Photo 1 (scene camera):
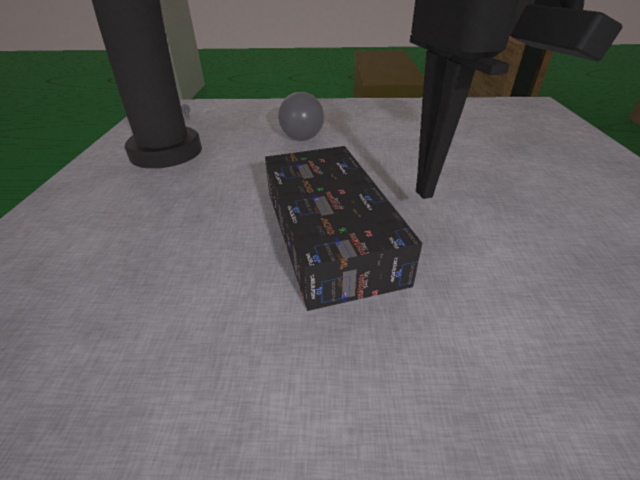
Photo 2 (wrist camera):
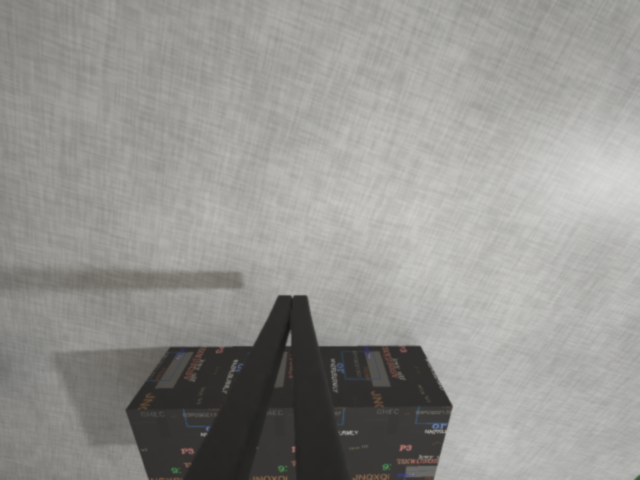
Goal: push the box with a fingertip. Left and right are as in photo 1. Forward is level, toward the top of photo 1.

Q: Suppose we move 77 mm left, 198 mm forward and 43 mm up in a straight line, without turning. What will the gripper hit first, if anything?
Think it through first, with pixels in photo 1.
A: Path of the gripper's tip: [424, 194] to [333, 83]
Height above the table: 25 mm to 68 mm
Nothing is in the way.
Answer: Nothing
